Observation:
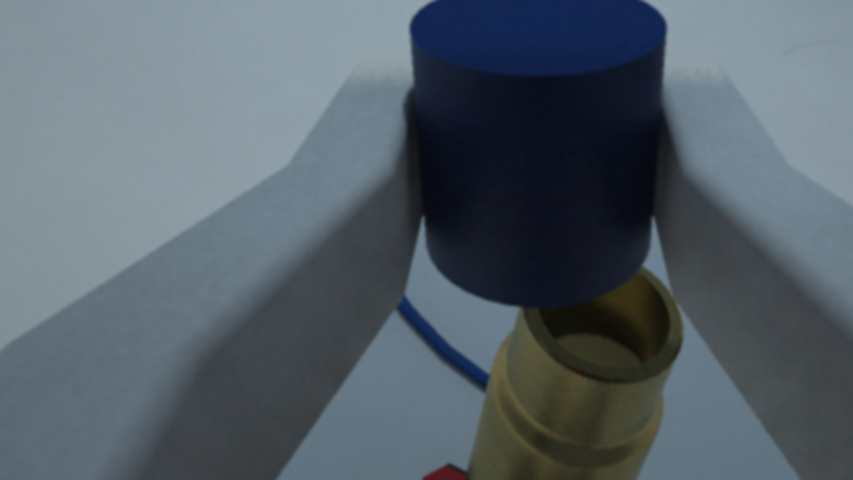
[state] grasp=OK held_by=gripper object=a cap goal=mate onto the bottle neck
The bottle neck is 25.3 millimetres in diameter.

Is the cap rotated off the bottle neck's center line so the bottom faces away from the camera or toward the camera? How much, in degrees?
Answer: toward, 5°
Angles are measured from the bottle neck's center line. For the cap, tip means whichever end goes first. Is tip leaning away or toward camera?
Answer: toward
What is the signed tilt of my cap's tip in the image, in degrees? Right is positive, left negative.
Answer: 12°
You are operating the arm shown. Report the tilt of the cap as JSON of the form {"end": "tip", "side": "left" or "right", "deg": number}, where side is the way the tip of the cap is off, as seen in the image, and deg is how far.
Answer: {"end": "tip", "side": "right", "deg": 12}
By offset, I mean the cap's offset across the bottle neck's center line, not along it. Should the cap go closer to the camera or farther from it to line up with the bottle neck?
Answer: Farther
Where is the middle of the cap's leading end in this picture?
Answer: [538, 230]
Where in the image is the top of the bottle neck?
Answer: [604, 308]
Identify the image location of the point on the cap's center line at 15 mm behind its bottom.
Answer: [538, 130]
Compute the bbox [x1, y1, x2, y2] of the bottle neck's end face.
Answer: [526, 248, 681, 378]
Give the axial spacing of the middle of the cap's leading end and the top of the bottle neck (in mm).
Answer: 20.1 mm
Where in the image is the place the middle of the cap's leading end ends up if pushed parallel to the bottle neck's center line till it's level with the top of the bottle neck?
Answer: [513, 330]
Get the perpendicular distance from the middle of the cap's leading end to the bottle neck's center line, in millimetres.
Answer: 15.2 mm
